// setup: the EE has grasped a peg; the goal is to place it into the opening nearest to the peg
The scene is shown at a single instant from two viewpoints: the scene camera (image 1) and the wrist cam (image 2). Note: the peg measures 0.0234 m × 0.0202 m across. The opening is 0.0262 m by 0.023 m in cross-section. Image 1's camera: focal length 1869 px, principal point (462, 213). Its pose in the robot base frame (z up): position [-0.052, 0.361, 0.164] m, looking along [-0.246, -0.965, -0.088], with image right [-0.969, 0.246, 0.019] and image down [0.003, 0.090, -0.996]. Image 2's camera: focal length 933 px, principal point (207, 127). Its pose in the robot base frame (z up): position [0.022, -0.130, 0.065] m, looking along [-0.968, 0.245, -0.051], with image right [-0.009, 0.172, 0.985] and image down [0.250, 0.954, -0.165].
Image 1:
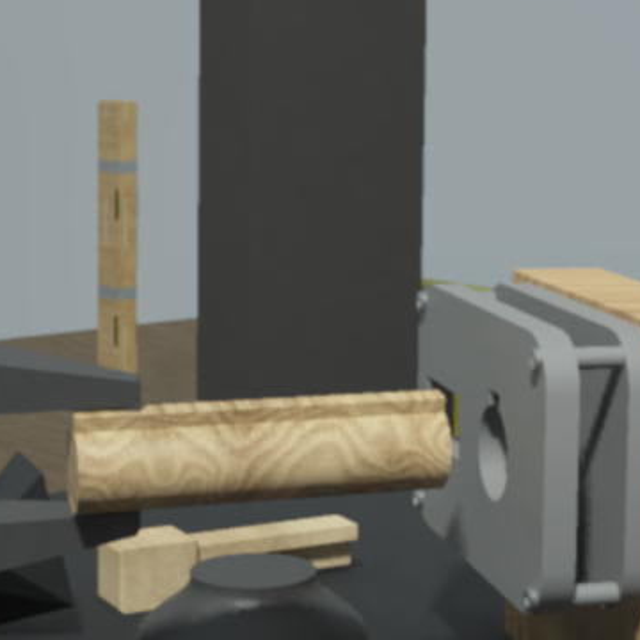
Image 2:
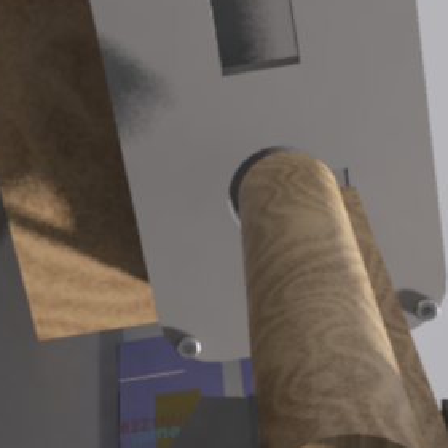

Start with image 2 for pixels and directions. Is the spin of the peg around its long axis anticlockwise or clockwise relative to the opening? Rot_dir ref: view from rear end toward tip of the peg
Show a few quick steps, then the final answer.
Across its tip, its midline runs from (230, 197) to (346, 198)
Matched to the opening, that would run from (231, 206) to (346, 188)
So it's rolled about 11° clockwise
Answer: Clockwise
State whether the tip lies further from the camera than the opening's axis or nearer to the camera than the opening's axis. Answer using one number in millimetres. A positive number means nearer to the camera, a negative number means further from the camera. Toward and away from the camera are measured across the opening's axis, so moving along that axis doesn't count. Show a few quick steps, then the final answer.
Image 2: tip at (288, 197), opening at (281, 196)
Image 1: tip at (437, 446), opening at (492, 452)
Let g be the gap along the axis, d the offset away from image 2's camera, and s the offset to the right in image 2
s ≈ 1.3 mm
In image 2 it looks 0.6 mm out along the axis: 0.36 g + 0.93 d - 0.01 s = 0.6
In image 1 it looks 13.1 mm out along the axis: 0.95 g - 0.29 d - 0.05 s = 13.1
Solving: g = 12.6 mm, d = -4.2 mm
Answer: +4.2
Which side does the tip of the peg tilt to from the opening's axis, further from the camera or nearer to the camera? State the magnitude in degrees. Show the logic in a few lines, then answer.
Tip at (288, 197)
50 mm back along its center line: (315, 332)
If it were straight, that would be at (315, 317)
The difference has a component of 15.5 px further from the camera
At about 5.93 px/mm, that's 15.5 / 5.93 = 2.6 mm
Its rear end leans asin(2.6 / 50) = 3° that way, so its tip points nearer to the camera
Answer: 3 degrees nearer
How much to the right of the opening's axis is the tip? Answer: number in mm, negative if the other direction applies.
+1.3
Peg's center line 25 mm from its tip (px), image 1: (337, 452)
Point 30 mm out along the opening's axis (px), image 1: (370, 457)
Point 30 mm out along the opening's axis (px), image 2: (293, 254)
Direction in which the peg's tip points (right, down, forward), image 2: [0.00, -0.34, 0.94]
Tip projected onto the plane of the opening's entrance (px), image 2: (283, 176)
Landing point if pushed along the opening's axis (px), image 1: (487, 444)
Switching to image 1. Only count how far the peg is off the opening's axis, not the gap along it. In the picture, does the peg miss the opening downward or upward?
It misses upward in the picture.
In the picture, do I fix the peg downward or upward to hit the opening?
Fix it downward in the picture.
